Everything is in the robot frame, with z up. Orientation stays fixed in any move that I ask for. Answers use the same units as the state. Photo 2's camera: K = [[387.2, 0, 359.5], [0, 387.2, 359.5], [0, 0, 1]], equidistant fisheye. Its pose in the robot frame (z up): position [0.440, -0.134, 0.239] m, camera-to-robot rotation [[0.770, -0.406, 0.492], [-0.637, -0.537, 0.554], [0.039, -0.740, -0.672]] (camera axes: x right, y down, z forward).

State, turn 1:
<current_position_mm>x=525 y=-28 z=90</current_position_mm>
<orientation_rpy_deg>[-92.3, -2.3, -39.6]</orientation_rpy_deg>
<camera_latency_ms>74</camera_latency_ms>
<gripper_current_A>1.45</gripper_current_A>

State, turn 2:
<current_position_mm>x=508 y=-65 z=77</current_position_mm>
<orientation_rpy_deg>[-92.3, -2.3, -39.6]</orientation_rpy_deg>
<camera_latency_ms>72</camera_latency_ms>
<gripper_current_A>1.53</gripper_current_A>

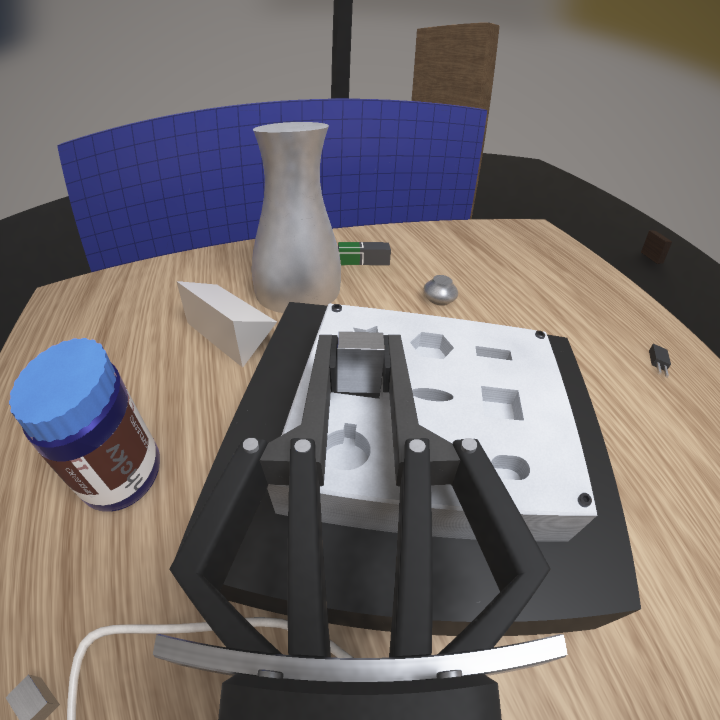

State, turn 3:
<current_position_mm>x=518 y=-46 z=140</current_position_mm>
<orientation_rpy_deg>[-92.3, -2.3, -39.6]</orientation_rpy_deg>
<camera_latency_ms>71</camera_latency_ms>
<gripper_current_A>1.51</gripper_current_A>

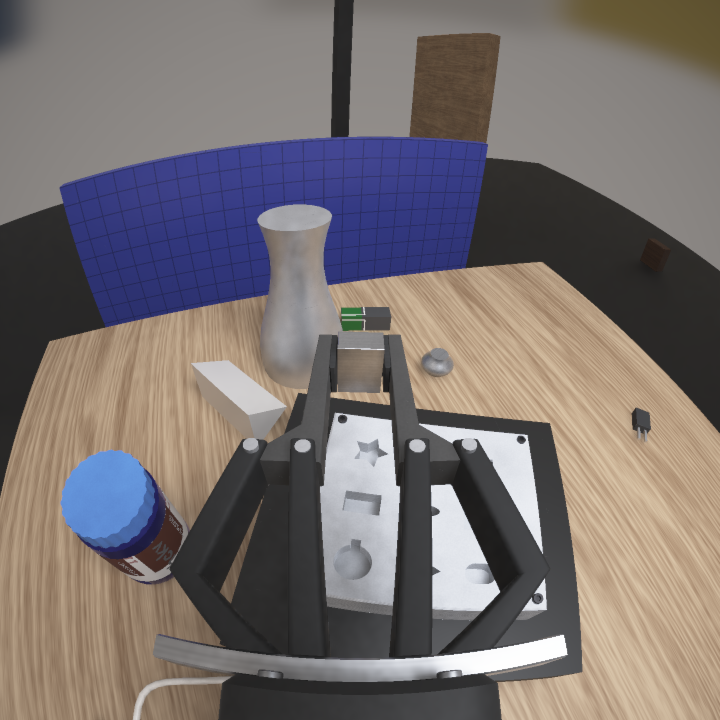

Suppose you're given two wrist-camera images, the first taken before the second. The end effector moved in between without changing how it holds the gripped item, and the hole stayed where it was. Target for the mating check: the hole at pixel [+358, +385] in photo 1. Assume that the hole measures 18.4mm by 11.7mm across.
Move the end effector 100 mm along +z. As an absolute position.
x=518 y=-46 z=240
